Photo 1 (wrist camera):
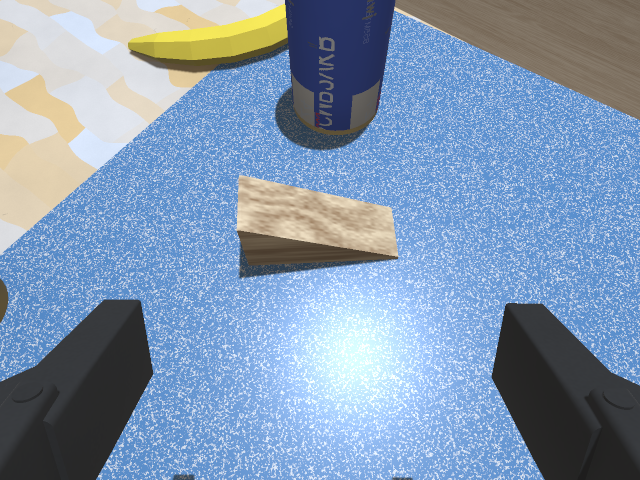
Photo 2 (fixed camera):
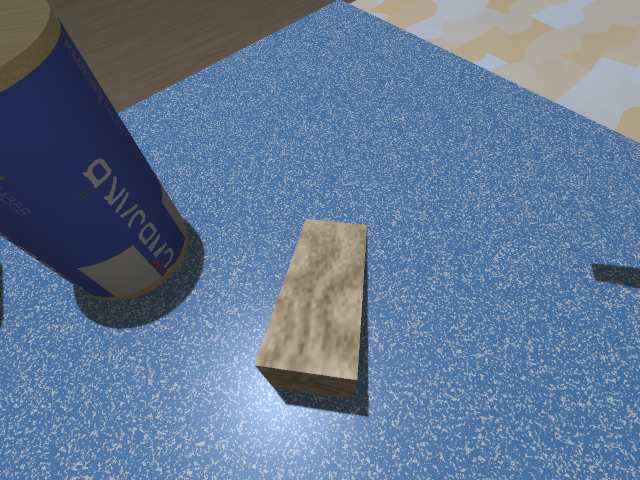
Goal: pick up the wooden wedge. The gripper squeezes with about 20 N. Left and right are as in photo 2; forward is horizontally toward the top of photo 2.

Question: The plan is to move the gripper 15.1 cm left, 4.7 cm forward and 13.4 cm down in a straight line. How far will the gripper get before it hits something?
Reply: About 14.0 cm
